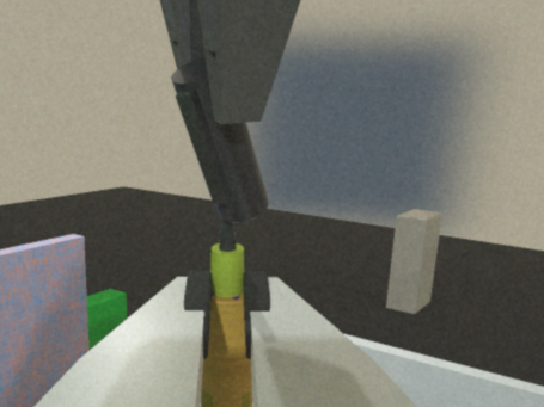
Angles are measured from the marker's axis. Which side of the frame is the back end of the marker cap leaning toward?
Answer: Left
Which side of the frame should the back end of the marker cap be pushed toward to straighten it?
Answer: Right
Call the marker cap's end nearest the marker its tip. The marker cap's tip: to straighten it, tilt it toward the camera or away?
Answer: Toward, by 14.2°.
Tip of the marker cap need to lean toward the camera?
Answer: Yes
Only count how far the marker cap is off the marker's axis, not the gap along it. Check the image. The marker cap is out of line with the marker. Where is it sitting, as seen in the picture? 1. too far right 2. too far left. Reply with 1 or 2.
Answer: 1
